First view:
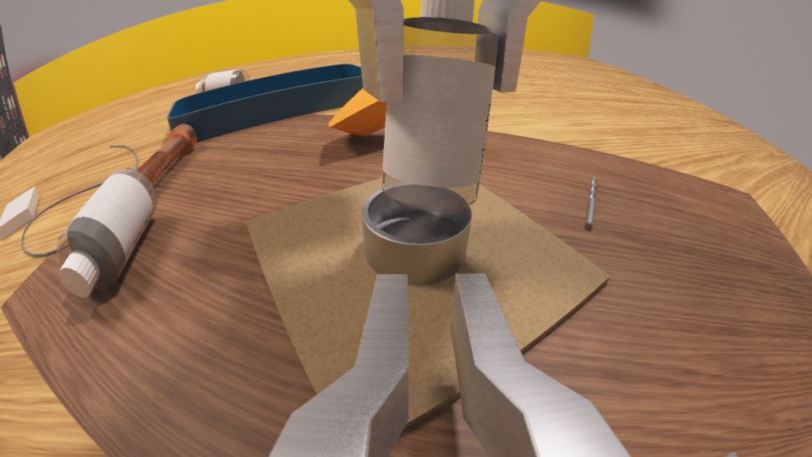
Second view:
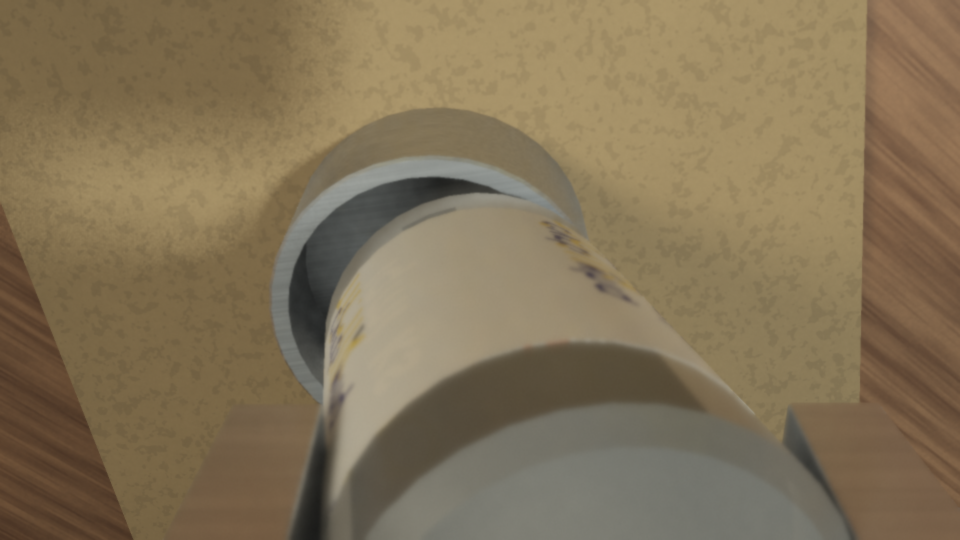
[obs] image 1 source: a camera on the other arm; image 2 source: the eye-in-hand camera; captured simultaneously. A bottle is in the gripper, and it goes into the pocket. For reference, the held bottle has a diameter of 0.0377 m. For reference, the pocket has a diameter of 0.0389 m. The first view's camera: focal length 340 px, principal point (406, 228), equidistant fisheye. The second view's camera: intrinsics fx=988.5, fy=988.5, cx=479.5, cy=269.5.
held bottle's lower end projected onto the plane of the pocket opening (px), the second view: (474, 314)
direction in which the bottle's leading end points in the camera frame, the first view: [-0.08, 0.90, 0.43]
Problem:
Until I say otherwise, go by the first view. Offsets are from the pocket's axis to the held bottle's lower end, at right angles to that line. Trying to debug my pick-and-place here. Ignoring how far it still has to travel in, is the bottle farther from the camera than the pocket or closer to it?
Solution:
Farther
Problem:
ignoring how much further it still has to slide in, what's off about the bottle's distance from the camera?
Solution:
it's too far
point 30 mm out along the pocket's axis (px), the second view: (423, 449)
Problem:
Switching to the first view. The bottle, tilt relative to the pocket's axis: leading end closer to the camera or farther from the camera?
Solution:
closer
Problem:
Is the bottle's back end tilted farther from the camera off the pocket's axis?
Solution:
yes
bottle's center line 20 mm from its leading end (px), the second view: (498, 397)
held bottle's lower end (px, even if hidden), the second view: (473, 333)
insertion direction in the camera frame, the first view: [-0.01, 0.80, 0.60]
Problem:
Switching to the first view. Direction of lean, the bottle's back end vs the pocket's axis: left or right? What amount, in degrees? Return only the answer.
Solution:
3.1 deg right
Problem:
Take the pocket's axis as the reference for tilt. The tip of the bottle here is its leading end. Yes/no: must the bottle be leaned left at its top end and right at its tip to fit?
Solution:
yes
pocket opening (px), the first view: (416, 208)
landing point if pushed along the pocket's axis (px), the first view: (428, 206)
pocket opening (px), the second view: (434, 313)
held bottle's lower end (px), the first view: (429, 194)
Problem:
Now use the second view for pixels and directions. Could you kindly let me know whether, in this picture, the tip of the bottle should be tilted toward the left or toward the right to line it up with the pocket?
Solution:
The tip should be tilted toward the right.
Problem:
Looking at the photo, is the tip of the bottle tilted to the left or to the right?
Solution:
To the left.
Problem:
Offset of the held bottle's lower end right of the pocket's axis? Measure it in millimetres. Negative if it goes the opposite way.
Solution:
+5.2
